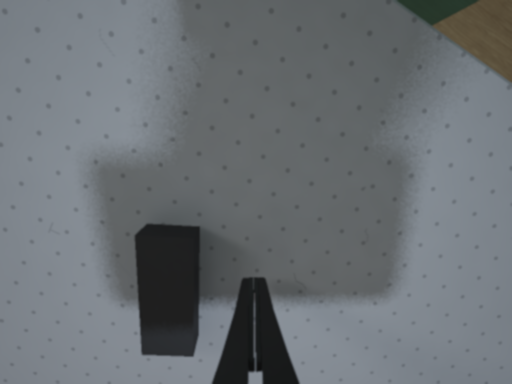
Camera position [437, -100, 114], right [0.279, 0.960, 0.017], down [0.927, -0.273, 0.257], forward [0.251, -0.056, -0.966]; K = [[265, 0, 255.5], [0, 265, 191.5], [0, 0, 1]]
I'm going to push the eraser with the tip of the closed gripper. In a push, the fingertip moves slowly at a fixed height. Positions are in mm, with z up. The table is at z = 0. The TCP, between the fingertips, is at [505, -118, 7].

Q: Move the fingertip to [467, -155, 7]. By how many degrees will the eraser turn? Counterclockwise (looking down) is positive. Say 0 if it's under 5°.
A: 36
